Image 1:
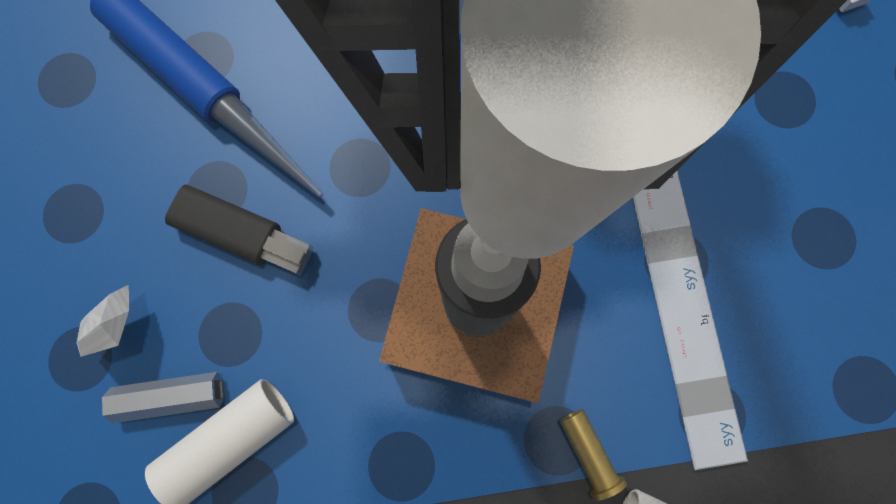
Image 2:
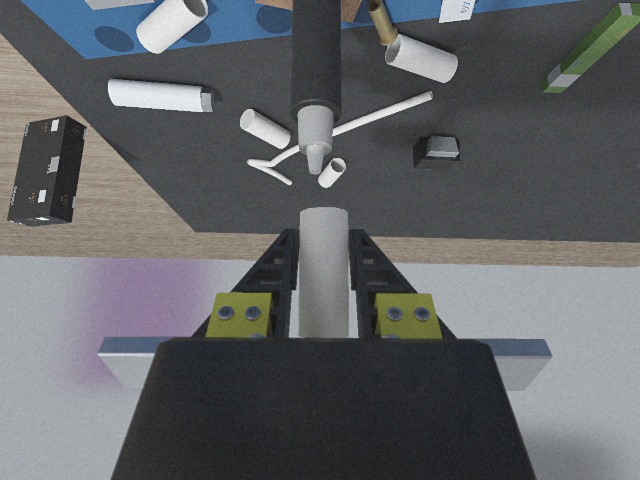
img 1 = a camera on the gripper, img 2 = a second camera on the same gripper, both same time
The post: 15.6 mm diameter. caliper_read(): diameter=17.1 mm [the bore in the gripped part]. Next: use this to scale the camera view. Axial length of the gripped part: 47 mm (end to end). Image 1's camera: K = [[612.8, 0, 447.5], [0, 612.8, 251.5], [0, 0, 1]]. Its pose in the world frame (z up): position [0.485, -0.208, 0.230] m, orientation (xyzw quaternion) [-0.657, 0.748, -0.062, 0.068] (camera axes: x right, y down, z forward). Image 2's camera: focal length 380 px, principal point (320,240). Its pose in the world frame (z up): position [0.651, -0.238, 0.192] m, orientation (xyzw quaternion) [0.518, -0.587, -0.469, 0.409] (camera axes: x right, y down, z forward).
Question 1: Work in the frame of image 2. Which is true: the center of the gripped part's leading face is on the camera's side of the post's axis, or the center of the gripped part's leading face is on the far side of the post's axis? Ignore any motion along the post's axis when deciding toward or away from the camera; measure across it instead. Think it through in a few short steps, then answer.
Image 2: leading end at (324,212), post at (315,172)
Image 1: leading end at (528,191), post at (494,240)
Let g be the gap along the axis, d the offset away from image 2's camera, and s the offset to the right in image 2
s ≈ 3.7 mm
In image 2 it looks 15.9 mm out along the axis: 0.92 g + 0.39 d = 15.9
In image 1 it looks 7.8 mm out along the axis: 0.21 g - 0.94 d + 0.26 s = 7.8
Solving: g = 18.6 mm, d = -3.1 mm
Answer: Camera's side
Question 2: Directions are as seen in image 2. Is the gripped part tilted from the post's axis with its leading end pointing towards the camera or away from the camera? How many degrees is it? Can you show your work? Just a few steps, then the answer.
If it were straight, the gripped part would be seen about 73° from end-on
It's seen about 76° from end-on
Its back end leans 76 - 73 = 3° away from the camera, so its leading end points towards the camera
Answer: 3 degrees towards
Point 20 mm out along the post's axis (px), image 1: (502,211)
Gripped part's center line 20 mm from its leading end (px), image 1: (548,150)
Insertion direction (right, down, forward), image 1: [0.02, 0.18, 0.98]
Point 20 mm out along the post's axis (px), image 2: (314,218)
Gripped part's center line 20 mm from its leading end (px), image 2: (323,263)
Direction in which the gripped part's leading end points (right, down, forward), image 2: [0.00, -0.99, 0.17]
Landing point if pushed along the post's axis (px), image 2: (324,169)
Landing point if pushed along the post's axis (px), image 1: (516,222)
